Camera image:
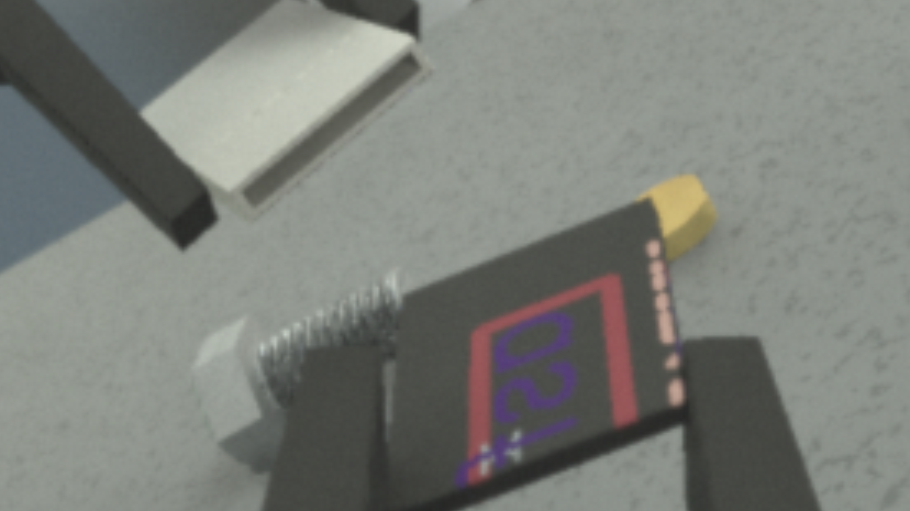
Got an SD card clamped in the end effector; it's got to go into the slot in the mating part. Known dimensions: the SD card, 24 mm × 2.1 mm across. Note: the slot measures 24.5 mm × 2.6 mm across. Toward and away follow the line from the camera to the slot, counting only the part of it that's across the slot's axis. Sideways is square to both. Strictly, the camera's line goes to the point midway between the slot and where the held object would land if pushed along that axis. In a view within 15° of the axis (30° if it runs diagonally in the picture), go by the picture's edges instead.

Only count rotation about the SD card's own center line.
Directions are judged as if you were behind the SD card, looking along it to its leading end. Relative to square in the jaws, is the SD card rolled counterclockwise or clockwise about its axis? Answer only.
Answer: counterclockwise

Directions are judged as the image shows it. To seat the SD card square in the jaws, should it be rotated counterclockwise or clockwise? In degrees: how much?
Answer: 22.3 degrees clockwise

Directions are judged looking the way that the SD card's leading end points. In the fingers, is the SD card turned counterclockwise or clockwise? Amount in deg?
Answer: 22.3 degrees counterclockwise
